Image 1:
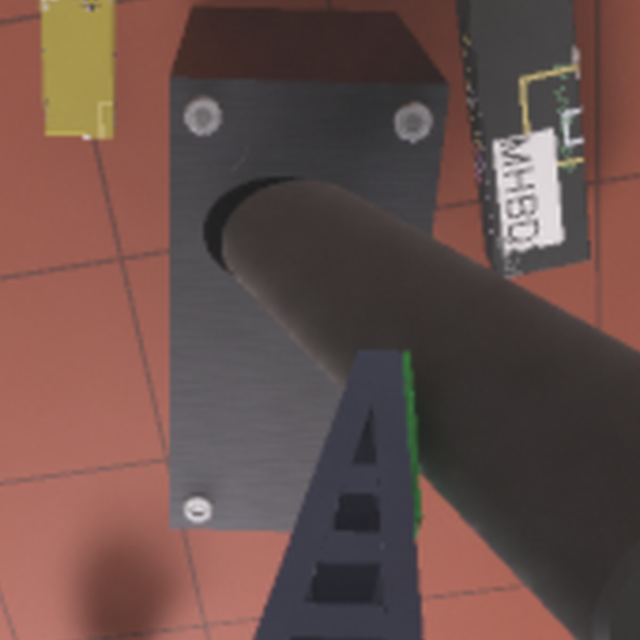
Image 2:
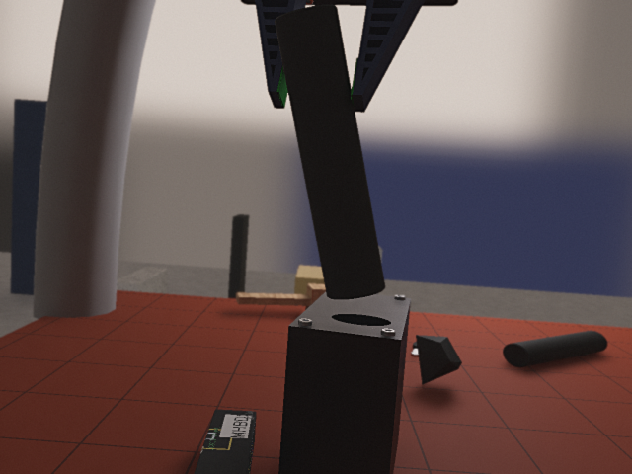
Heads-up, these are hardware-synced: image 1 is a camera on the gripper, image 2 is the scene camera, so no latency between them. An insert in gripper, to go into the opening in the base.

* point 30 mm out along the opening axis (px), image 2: [366, 250]
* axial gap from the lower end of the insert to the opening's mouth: 11.9 mm
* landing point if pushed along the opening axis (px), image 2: [354, 320]

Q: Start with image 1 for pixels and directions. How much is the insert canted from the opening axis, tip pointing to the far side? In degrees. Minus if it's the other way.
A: 5

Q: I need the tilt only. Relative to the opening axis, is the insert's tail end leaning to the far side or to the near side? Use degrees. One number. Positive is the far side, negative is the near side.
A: -5
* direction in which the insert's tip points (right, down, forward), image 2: [0.18, 0.97, 0.15]

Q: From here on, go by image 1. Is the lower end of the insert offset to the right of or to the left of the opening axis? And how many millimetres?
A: right, 3.0 mm
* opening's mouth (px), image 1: [279, 233]
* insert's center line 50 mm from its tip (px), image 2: [335, 176]
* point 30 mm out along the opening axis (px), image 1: [283, 298]
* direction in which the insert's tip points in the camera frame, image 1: [-0.22, -0.41, 0.89]
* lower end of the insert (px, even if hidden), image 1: [298, 239]

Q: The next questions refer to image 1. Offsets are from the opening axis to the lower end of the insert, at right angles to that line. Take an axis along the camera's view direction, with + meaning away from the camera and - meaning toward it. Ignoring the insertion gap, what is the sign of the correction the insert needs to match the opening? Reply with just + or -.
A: +

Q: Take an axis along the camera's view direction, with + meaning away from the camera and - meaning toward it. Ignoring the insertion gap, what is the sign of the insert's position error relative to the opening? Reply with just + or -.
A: -

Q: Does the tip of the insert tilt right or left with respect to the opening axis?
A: left
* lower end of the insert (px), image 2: [356, 293]
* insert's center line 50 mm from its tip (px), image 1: [414, 328]
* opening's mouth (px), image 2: [361, 319]
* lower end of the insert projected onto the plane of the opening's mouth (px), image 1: [295, 216]

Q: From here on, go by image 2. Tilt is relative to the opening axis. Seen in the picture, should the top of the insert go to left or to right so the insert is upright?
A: right

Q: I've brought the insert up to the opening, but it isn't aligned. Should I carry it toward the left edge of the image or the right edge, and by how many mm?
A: The right edge, 3.0 mm
